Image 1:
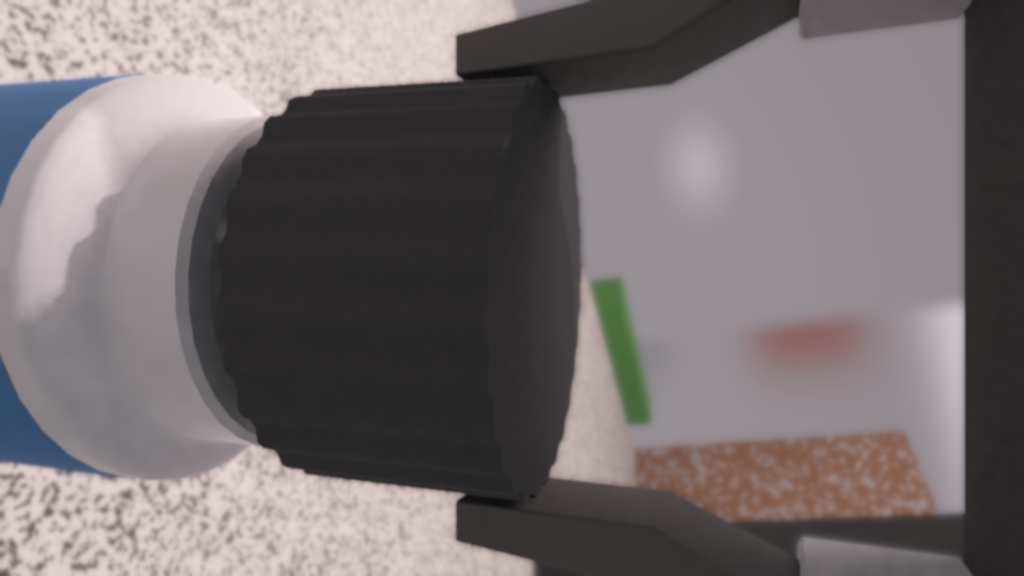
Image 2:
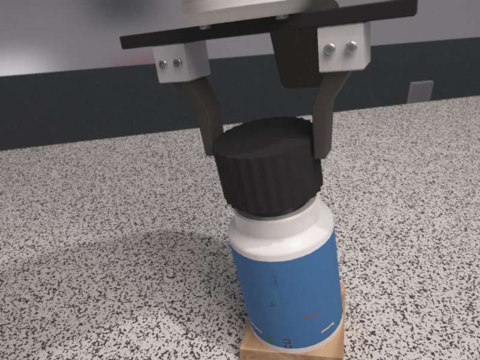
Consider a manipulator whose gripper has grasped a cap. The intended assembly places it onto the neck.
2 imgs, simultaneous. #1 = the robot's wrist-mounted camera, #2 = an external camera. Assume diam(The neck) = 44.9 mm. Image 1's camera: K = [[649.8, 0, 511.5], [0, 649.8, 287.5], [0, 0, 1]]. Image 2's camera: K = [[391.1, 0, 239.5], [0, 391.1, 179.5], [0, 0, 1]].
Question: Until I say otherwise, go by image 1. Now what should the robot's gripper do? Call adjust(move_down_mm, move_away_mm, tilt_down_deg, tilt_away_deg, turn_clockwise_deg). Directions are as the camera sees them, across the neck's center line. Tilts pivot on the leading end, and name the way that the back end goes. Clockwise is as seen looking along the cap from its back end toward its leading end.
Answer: adjust(0.0, -0.1, 0, 0, 0)
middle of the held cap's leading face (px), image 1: (347,283)
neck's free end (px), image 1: (304,281)
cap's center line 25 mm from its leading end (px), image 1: (525,288)
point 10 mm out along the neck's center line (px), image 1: (369,283)
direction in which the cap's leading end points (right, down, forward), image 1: [-0.96, -0.03, 0.27]
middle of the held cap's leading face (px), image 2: (272,186)
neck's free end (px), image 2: (274,197)
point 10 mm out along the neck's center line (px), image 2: (271,180)
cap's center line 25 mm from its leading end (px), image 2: (264,141)
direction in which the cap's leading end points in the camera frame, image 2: [0.19, 0.87, 0.45]
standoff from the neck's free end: 6.6 mm
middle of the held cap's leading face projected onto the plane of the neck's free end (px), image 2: (274,197)
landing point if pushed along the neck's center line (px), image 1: (304,281)
